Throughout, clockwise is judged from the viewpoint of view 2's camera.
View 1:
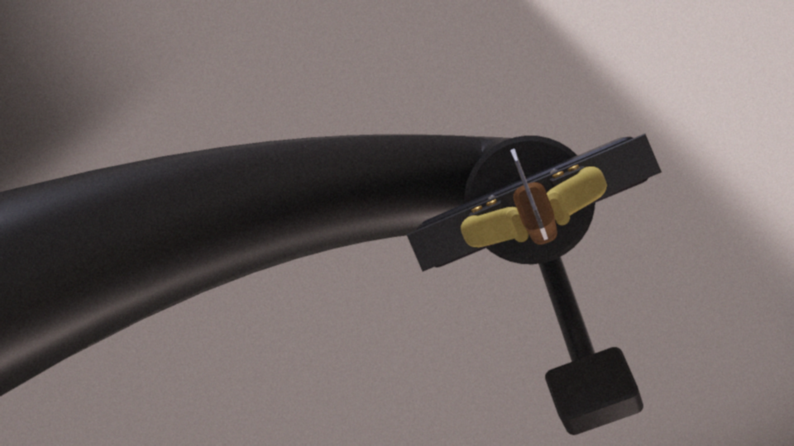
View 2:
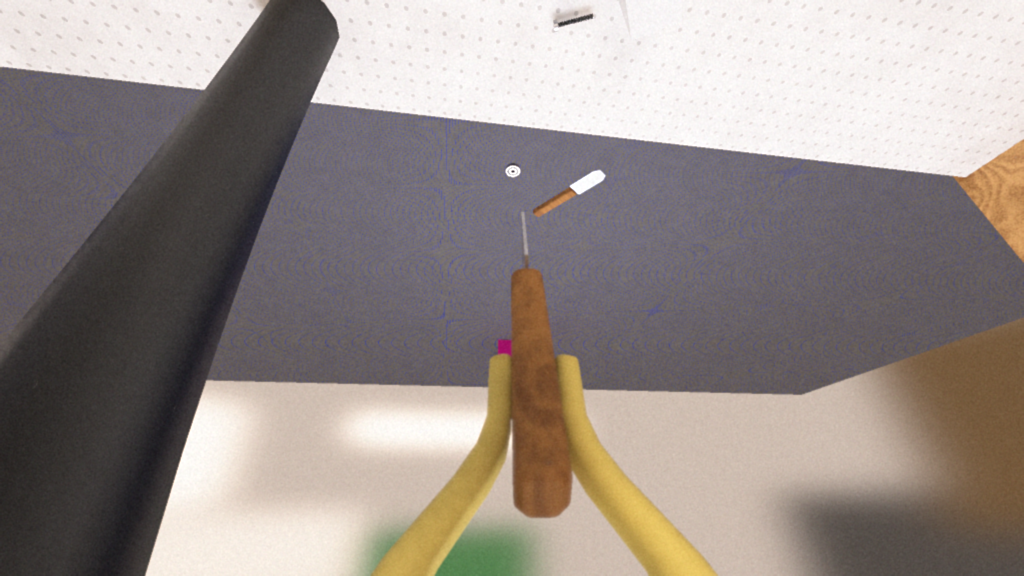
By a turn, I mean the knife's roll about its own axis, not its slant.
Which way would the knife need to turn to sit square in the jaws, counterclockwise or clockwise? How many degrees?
3° clockwise
